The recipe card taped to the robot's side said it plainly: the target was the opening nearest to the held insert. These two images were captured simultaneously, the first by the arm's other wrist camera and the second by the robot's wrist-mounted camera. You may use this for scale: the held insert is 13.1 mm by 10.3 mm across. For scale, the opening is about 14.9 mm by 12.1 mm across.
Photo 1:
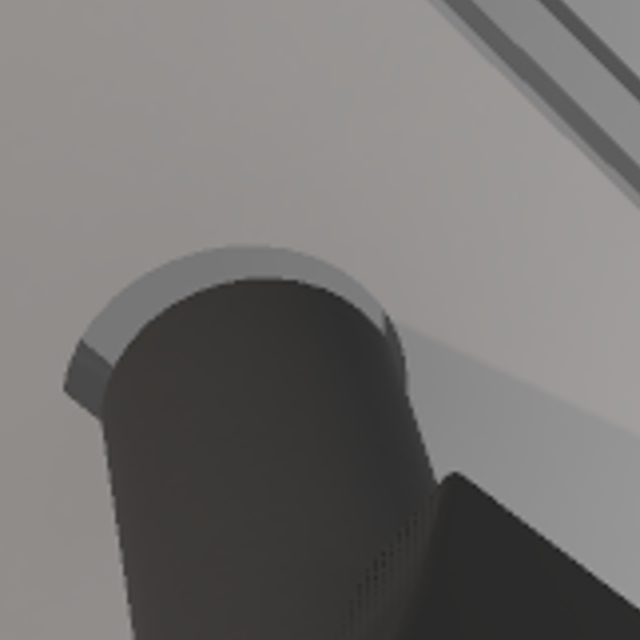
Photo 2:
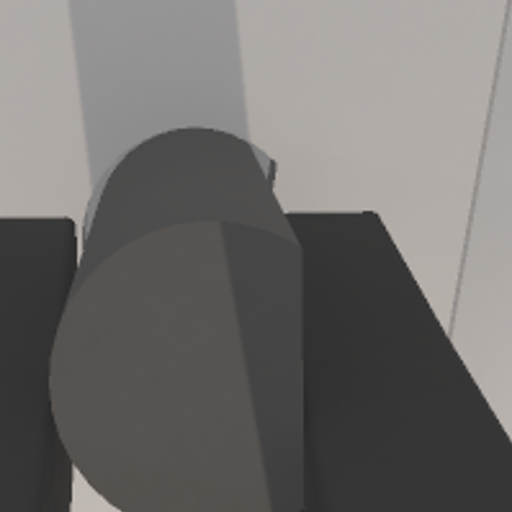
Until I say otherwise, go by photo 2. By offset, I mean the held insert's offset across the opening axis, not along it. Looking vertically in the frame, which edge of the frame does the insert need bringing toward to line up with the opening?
The bottom edge

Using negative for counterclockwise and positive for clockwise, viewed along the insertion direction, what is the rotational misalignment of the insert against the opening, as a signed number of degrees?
-10.0°
